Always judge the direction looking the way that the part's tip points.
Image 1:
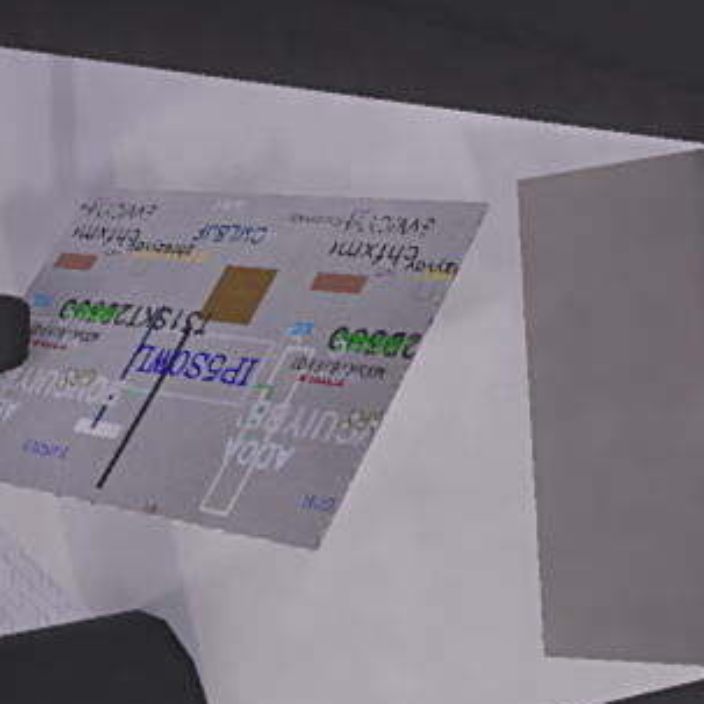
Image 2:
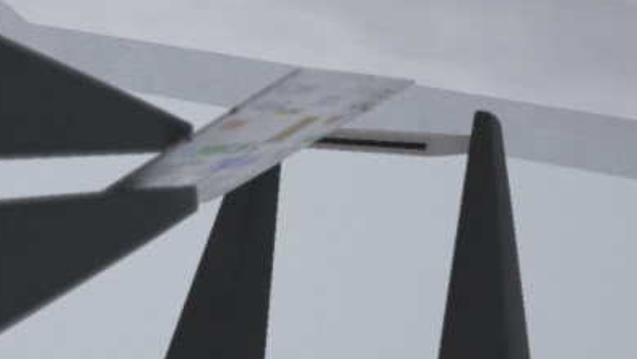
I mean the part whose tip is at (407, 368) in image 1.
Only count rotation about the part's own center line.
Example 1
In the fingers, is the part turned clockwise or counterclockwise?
Counterclockwise
